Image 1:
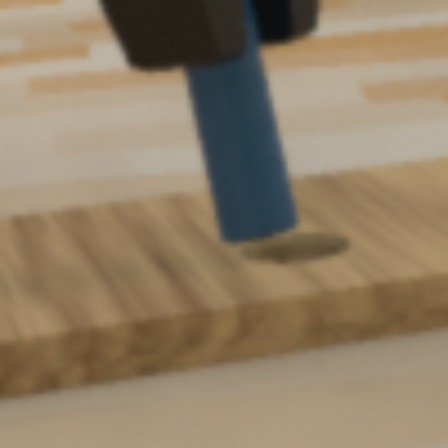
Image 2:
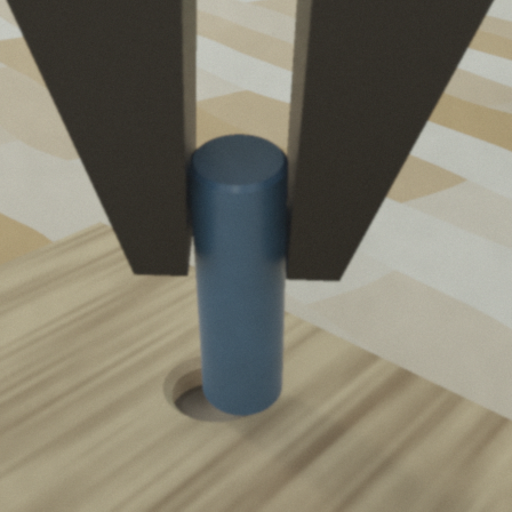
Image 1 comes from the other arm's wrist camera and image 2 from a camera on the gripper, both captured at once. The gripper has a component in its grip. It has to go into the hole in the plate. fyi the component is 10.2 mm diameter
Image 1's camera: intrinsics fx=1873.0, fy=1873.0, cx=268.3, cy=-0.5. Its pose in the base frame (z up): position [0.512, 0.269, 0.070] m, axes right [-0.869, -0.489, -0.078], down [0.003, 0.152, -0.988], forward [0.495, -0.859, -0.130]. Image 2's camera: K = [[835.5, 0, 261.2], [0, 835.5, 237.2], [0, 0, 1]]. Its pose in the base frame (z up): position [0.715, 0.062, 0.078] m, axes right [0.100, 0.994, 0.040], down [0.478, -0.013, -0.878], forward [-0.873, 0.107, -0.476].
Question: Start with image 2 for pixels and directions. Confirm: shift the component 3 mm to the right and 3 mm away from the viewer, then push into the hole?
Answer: Not yet. That move goes the wrong way. Tilt the component's rear end 2° to the right and 11° away from the viewer, pivoting on its lower end. Move the component 3 mm to the left and 3 mm away from the viewer. Then push it straight in.
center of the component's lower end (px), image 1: (261, 235)
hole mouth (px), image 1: (295, 247)
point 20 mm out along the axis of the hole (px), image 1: (283, 93)
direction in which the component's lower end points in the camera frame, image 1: [0.22, 0.98, -0.02]
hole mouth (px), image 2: (216, 386)
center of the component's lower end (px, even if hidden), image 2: (242, 386)
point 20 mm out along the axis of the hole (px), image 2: (218, 255)
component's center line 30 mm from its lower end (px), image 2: (239, 200)
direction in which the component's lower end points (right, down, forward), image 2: [0.00, 0.77, 0.64]
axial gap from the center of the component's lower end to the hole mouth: 2 mm
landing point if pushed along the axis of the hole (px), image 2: (242, 400)
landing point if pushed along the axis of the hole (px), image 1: (262, 253)
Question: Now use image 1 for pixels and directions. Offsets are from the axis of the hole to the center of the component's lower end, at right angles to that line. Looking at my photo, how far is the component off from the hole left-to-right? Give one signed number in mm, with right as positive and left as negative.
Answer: -4 mm
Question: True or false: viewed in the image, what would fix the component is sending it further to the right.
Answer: True
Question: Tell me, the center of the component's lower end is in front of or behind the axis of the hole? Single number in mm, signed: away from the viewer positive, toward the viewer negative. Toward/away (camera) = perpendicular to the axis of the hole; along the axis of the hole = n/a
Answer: -1
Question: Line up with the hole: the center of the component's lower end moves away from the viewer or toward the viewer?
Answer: away
